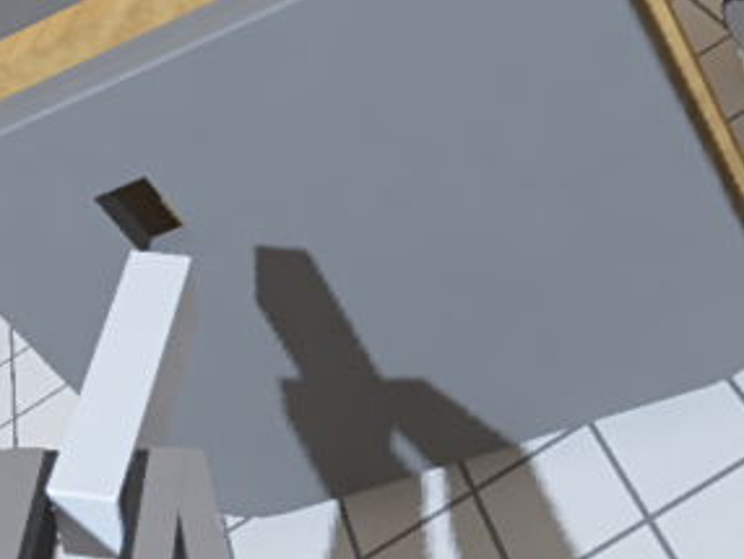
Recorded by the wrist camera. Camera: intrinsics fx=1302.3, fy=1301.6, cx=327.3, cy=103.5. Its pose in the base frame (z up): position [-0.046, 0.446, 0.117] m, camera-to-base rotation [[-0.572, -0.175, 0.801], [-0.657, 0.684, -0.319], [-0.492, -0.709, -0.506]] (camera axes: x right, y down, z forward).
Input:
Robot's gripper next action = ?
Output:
Swing the held rectangular piece's back end 4 deg right and 4 deg closer to the camera, pivoting on its tip. Twist it 29 deg counterclockwise, as seen from its back end. Move the held rectangular piece 3.7 mm left and 10.5 mm farther from the camera. Then slide it straight in.

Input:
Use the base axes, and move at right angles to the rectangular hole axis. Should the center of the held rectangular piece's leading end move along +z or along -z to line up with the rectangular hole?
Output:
-z

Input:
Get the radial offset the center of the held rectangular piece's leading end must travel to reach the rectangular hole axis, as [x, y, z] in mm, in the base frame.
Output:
[6.9, 7.0, -5.1]

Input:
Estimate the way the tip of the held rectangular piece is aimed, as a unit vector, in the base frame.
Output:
[0.64, -0.77, 0.00]

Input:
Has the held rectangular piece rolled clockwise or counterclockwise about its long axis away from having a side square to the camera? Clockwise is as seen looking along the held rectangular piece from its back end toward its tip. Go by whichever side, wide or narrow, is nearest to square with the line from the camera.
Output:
counterclockwise

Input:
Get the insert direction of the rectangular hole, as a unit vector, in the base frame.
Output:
[0.71, -0.70, 0.00]
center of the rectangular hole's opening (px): (145, 219)
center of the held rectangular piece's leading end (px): (166, 285)
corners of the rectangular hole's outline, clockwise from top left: (93, 198), (145, 176), (197, 240), (146, 260)
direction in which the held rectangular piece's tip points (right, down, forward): [0.14, -0.64, 0.76]
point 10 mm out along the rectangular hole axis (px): (131, 280)
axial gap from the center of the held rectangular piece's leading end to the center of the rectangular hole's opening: 19.8 mm
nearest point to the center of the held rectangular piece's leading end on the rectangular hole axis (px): (115, 346)
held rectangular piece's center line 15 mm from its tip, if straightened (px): (141, 403)
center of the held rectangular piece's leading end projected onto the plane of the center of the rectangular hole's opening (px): (192, 159)
